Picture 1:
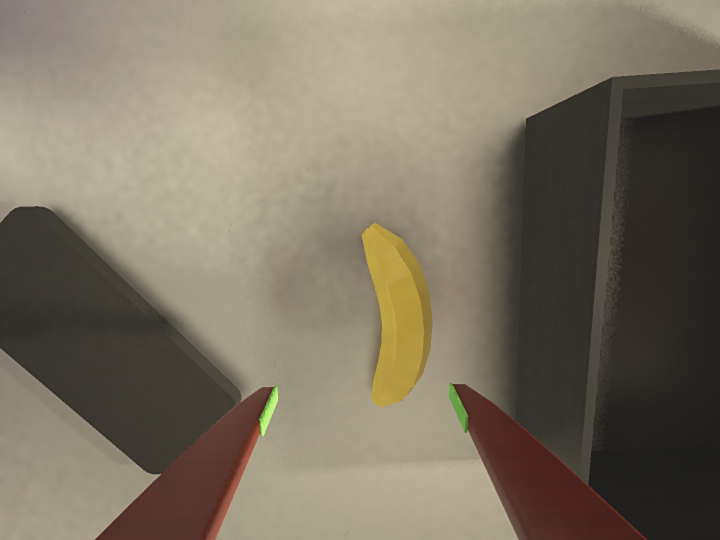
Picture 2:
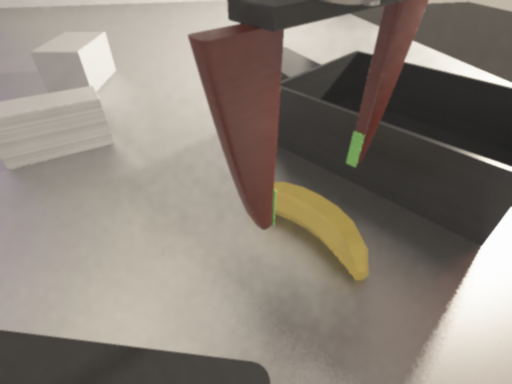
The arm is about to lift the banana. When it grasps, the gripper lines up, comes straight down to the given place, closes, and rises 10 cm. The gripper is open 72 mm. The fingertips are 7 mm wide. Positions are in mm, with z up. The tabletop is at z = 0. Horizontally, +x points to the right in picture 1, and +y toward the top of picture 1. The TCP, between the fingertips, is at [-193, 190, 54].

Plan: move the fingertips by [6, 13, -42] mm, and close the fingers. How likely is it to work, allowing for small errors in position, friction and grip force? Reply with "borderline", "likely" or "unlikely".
borderline

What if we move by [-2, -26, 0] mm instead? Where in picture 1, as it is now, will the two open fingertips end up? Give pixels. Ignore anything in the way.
[275, 445] and [440, 442]

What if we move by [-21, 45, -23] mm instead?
[238, 274] and [395, 272]
